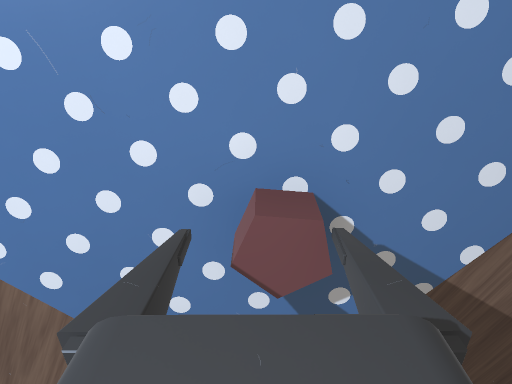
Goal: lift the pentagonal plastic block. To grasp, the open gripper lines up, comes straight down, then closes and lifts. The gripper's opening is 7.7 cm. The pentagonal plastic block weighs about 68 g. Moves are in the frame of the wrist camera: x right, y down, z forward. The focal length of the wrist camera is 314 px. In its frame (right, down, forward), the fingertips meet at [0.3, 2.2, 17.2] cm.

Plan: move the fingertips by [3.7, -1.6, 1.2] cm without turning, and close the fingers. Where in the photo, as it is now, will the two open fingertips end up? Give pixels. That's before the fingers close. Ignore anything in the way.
[258, 203] and [390, 202]

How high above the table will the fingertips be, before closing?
1.2 cm

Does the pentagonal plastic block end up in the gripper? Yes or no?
No

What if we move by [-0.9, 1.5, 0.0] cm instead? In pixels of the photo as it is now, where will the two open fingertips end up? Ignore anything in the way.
[174, 260] and [314, 259]

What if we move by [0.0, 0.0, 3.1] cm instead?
[201, 226] and [320, 225]

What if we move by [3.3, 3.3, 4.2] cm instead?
[251, 273] and [364, 273]
